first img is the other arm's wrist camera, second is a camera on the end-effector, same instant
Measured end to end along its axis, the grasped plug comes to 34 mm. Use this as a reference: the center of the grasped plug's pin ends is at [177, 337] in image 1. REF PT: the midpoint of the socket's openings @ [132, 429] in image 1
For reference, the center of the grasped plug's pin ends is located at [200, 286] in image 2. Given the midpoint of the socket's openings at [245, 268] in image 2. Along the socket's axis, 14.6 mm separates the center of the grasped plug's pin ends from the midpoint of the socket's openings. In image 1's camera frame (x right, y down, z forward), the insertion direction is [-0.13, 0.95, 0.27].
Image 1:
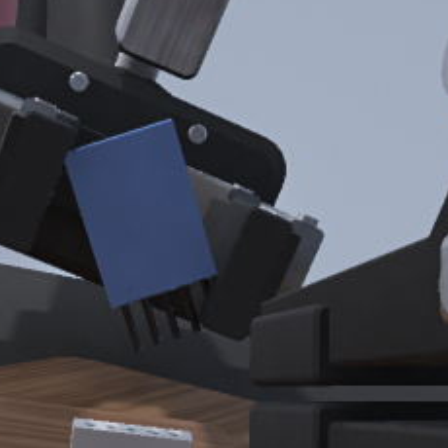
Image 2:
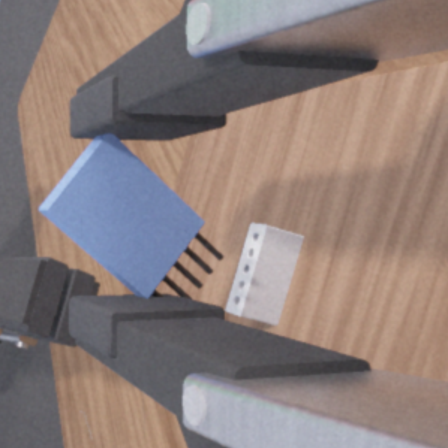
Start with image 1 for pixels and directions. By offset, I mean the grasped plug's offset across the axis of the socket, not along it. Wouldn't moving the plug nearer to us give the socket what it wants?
Yes
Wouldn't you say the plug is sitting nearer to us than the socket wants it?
No
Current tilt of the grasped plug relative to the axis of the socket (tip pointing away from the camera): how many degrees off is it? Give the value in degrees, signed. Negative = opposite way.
+1
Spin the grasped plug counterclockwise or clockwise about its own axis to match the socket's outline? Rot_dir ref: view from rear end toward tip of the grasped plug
Clockwise
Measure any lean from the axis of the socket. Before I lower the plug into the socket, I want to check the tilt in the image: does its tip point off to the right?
Yes
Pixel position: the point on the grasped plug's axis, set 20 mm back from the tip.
[142, 223]
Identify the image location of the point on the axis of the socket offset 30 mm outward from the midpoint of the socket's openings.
[156, 247]
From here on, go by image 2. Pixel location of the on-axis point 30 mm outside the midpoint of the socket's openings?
[119, 233]
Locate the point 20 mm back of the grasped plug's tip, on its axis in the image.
[128, 220]
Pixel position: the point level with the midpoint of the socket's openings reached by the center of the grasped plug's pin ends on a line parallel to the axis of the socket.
[263, 303]
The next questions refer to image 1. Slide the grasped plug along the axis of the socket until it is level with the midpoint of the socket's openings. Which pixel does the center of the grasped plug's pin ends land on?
[166, 420]
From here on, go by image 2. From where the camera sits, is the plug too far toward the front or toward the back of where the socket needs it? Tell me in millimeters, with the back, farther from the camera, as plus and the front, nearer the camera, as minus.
-9.0 mm
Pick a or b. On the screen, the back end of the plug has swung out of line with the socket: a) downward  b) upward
b
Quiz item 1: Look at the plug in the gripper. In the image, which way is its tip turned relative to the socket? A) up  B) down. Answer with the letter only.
B
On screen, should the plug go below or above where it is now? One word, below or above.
above
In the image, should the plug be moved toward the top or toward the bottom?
Top
